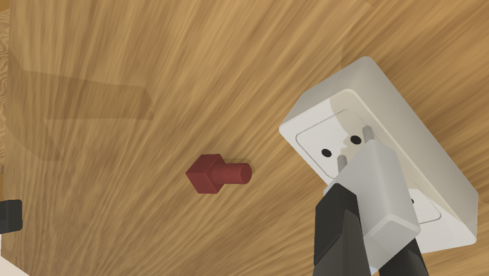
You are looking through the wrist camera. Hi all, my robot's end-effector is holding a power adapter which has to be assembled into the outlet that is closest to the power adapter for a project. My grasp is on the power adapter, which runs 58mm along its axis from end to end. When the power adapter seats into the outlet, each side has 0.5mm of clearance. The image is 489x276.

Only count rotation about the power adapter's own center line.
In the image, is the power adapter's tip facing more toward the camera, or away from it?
away
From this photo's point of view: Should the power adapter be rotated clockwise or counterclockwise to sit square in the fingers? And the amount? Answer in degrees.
1° clockwise
